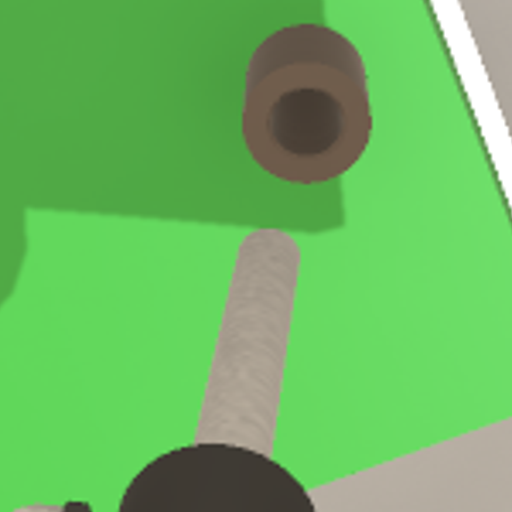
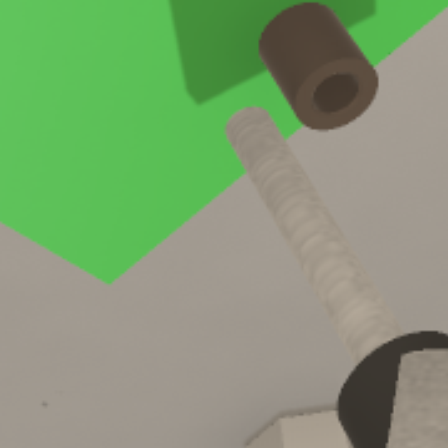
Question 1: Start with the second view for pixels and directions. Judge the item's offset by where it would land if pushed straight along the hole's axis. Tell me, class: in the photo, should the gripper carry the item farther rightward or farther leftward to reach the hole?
It should carry it farther rightward.

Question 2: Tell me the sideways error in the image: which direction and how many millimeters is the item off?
Left, 9.7 mm

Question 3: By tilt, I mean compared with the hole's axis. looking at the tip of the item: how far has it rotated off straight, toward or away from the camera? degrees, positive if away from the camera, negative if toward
+4°

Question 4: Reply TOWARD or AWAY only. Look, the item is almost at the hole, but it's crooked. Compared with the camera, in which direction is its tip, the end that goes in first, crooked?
AWAY

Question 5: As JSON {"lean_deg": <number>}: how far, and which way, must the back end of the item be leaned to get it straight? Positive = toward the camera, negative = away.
{"lean_deg": -4}

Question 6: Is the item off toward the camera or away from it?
toward

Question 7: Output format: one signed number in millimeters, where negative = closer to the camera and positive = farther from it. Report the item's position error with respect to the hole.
-4.8

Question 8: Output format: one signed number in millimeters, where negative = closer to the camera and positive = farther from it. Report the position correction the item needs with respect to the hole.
4.8
